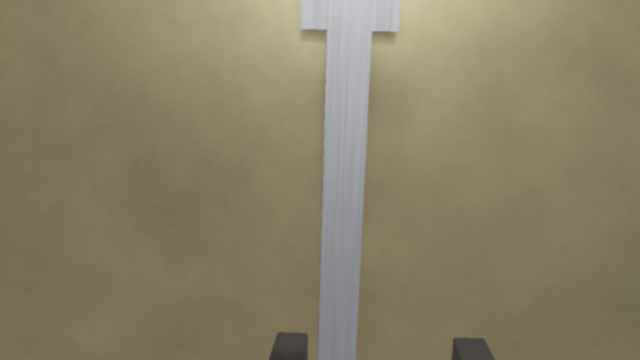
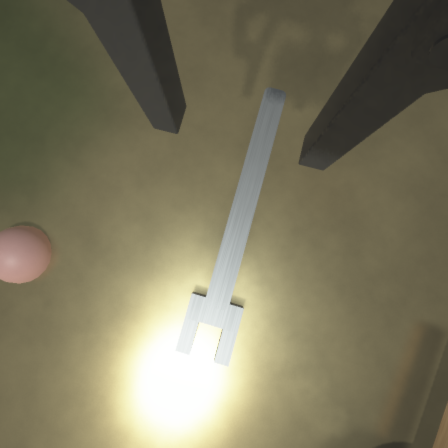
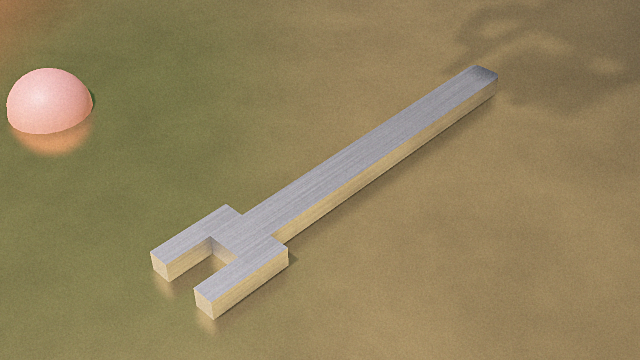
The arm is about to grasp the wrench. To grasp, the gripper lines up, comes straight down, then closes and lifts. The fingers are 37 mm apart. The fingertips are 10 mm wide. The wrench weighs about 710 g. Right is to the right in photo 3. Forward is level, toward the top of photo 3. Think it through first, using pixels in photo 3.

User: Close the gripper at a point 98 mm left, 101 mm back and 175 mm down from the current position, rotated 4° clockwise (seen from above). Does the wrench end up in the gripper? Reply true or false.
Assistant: Open fingertips: (125, 271) and (166, 312)
Their height above the table: 6 mm
Way in: clear.
Between the pads: nothing. They close 9 mm to the side of it.
Answer: false
